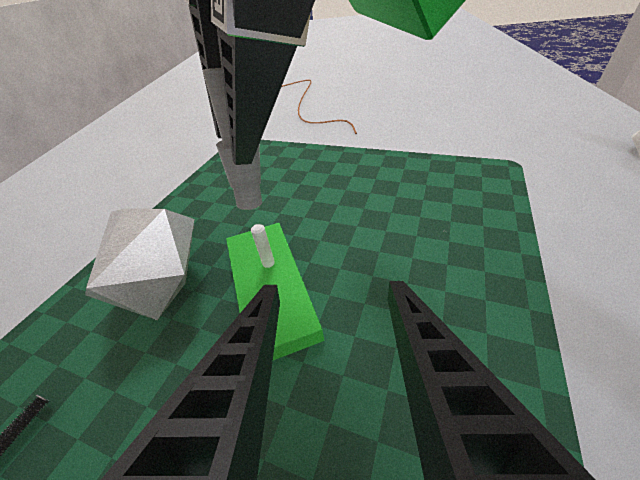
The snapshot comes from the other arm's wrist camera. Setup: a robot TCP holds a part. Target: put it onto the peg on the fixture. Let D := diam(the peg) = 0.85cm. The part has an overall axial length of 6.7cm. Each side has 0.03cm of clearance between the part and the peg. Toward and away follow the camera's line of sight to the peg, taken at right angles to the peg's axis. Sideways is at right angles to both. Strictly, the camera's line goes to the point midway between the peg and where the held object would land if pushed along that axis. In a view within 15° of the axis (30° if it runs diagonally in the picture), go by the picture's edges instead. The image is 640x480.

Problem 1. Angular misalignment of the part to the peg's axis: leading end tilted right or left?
left
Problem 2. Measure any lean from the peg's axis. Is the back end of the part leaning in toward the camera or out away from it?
away
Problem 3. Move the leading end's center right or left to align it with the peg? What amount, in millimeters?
0 mm
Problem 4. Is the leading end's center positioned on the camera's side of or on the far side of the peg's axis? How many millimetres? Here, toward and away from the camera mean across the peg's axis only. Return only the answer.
0 mm
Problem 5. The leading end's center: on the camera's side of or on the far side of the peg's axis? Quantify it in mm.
0 mm
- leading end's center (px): [249, 204]
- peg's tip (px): [257, 227]
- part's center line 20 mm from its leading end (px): [243, 170]
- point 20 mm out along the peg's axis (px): [248, 201]
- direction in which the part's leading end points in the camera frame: [0.04, 0.82, 0.57]
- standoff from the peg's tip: 18 mm
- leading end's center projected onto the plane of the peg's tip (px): [257, 227]
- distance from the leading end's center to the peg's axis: 0 mm
